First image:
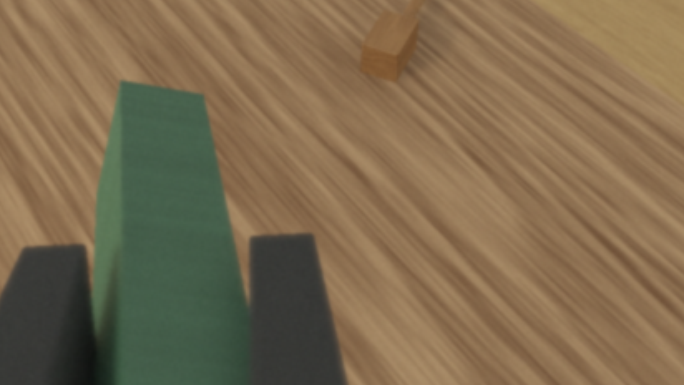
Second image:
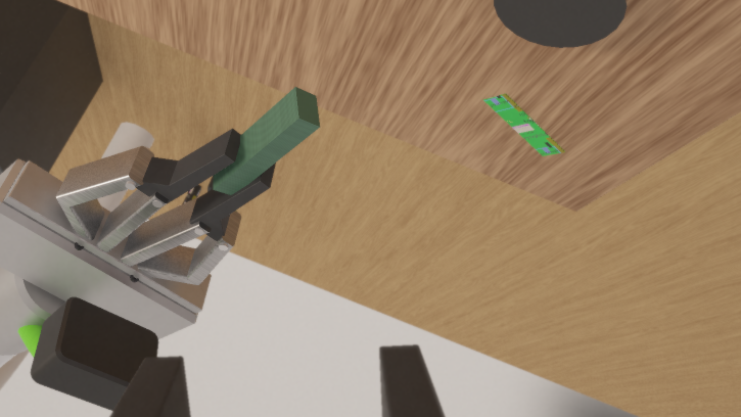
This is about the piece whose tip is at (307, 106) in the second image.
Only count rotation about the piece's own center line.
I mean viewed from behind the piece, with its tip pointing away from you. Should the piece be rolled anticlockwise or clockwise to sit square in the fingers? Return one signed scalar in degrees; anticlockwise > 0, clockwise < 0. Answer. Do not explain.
16.1
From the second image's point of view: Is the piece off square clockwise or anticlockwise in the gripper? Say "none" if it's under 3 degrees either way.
anticlockwise
